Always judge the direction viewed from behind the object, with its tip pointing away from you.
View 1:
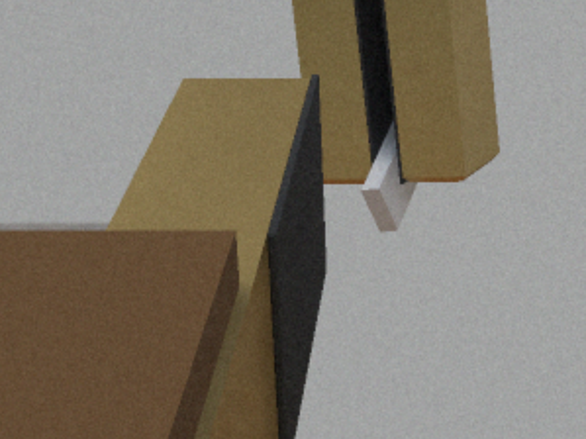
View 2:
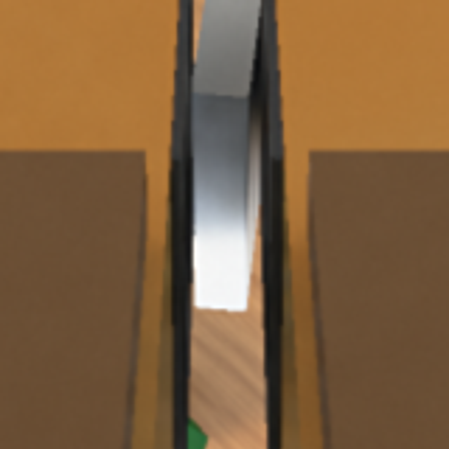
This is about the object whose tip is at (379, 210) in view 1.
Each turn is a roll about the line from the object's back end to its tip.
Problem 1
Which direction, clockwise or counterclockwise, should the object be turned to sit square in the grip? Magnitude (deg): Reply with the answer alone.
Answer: counterclockwise, 6°
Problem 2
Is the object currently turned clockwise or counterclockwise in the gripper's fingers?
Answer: clockwise
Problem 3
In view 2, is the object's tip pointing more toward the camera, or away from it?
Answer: away
